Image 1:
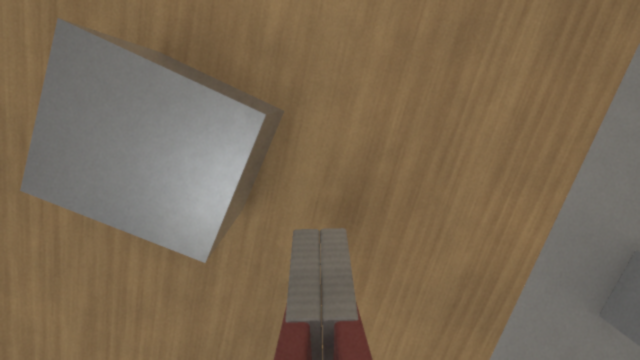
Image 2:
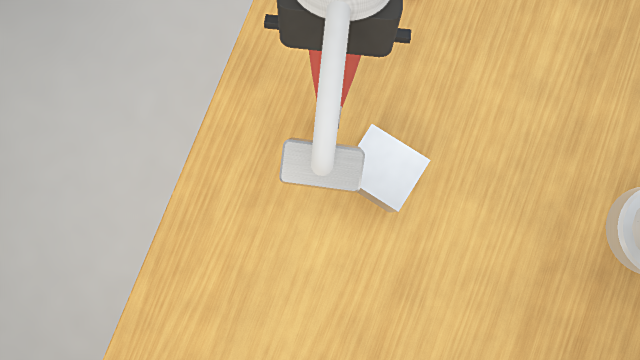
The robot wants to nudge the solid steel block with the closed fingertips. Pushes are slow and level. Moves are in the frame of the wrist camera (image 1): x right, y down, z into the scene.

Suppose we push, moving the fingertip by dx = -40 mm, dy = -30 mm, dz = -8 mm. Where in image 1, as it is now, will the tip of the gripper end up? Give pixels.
(215, 180)

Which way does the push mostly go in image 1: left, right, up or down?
left

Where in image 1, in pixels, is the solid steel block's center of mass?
(178, 142)

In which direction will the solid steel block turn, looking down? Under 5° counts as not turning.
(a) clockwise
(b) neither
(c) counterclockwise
b
